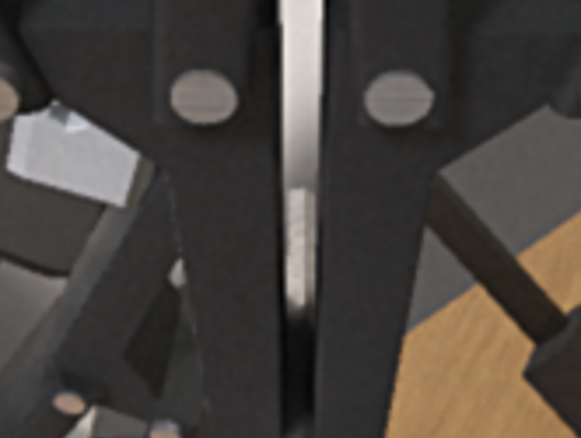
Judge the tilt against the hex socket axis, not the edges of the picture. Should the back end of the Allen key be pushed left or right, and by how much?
Left, 7°
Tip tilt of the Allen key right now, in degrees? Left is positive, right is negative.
+7°
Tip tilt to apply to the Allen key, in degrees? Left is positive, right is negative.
-7°
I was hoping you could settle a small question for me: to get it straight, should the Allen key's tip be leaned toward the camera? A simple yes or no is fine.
Yes
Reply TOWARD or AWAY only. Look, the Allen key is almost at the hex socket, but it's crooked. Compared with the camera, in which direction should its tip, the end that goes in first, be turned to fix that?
TOWARD
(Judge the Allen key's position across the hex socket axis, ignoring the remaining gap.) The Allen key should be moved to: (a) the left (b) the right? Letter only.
a
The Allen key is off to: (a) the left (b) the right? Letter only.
b
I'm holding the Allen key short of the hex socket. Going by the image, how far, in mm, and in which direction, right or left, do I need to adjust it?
28.2 mm, left
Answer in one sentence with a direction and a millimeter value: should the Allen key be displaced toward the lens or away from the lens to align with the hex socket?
It should be displaced 2.5 mm toward the lens.
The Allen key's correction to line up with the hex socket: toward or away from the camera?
Toward
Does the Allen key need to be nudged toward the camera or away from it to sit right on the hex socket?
Toward it
